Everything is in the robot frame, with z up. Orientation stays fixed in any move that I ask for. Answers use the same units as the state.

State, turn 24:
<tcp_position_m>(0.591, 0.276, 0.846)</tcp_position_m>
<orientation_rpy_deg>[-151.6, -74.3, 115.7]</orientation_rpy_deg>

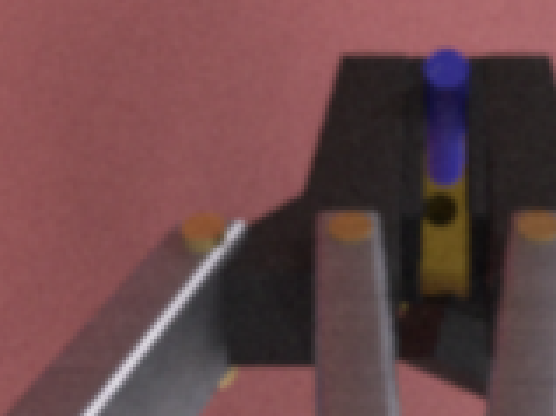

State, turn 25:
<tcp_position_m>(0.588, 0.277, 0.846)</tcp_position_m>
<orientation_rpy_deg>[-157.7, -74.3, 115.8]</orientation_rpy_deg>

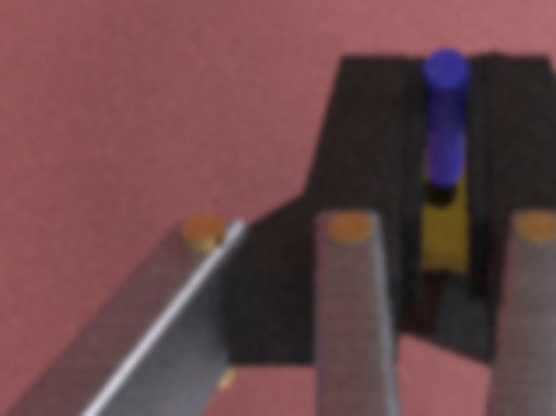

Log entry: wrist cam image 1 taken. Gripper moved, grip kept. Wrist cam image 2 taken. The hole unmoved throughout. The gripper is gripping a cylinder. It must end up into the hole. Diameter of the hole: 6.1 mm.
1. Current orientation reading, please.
[-157.7, -74.3, 115.8]
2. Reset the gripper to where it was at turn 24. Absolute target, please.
(0.591, 0.276, 0.846)
